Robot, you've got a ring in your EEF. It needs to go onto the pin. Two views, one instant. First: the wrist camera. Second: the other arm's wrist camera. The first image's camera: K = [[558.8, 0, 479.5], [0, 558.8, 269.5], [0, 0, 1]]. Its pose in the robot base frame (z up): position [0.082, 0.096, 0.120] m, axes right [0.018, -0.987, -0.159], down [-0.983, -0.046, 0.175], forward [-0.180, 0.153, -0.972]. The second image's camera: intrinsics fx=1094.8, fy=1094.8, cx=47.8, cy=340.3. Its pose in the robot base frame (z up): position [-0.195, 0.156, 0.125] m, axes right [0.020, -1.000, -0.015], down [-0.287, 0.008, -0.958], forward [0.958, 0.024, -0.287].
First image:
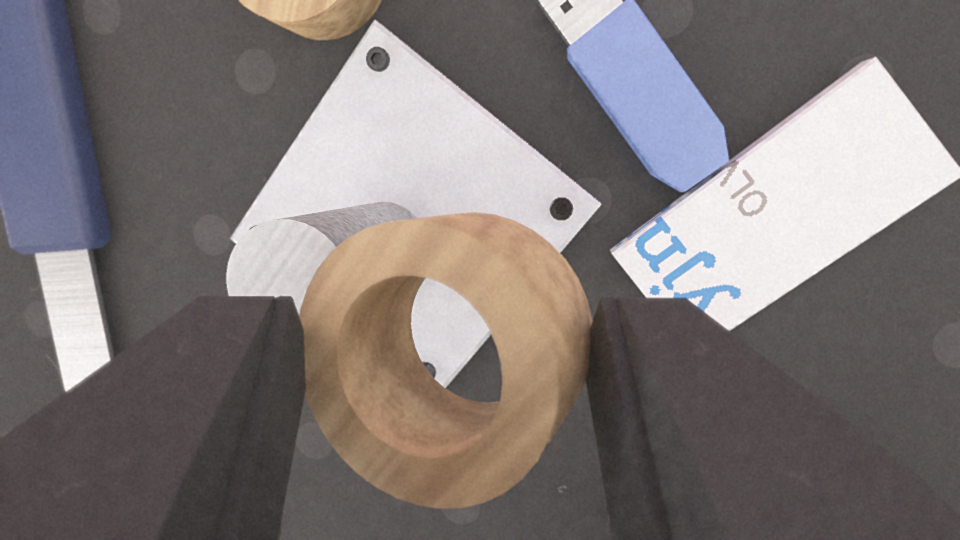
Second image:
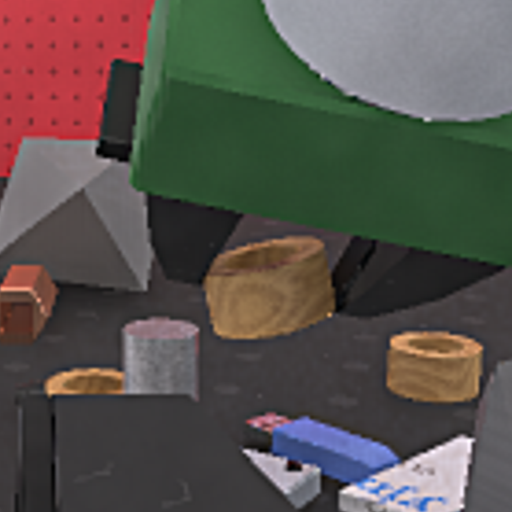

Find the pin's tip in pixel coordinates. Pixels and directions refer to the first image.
(287, 285)
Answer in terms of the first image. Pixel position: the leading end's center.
(476, 330)
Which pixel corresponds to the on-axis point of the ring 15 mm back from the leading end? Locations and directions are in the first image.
(417, 366)
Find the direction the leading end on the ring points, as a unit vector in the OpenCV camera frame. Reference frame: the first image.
[0.39, -0.14, 0.91]
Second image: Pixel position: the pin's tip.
(161, 329)
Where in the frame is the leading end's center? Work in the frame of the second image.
(274, 317)
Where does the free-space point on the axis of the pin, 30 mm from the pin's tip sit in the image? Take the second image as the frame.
(163, 208)
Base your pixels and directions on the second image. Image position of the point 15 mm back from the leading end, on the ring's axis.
(261, 259)
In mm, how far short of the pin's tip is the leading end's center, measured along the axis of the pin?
4 mm
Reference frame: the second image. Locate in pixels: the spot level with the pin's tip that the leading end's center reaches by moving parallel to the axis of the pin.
(273, 332)
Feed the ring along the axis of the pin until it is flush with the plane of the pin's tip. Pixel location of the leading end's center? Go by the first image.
(481, 322)
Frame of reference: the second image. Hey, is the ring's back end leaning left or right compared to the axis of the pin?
Left
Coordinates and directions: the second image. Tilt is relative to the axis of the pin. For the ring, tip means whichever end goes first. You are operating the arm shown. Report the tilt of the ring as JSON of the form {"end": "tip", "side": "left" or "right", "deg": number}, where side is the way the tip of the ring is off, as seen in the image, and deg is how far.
{"end": "tip", "side": "right", "deg": 14}
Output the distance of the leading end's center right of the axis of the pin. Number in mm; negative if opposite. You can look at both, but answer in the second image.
27
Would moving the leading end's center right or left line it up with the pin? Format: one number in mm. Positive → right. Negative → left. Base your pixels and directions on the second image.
-27
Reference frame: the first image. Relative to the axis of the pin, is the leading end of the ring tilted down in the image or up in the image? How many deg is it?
Down, 1°
